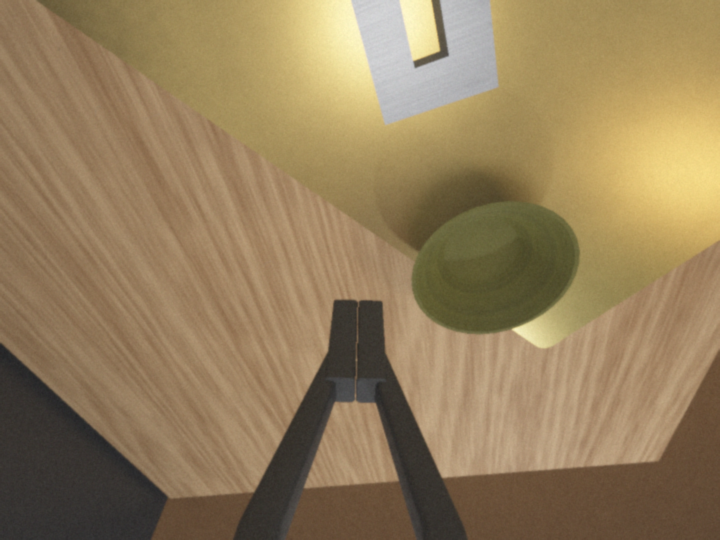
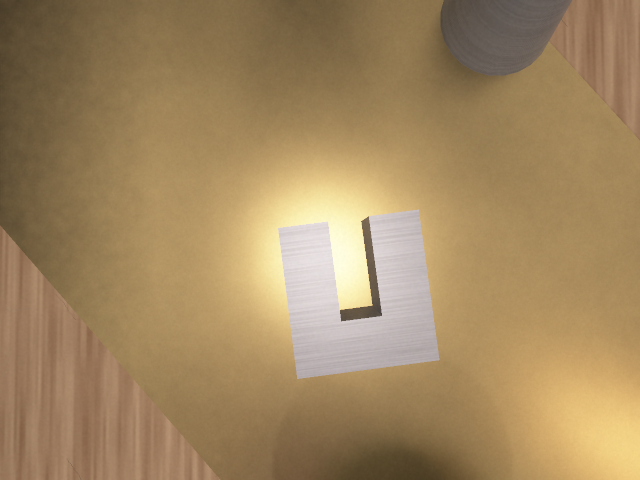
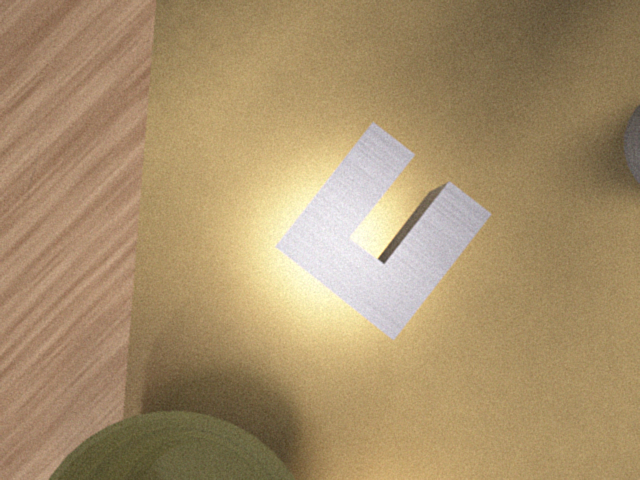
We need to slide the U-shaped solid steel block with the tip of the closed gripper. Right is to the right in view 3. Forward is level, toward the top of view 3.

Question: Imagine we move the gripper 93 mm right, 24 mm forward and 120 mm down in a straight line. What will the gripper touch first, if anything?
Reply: Nothing
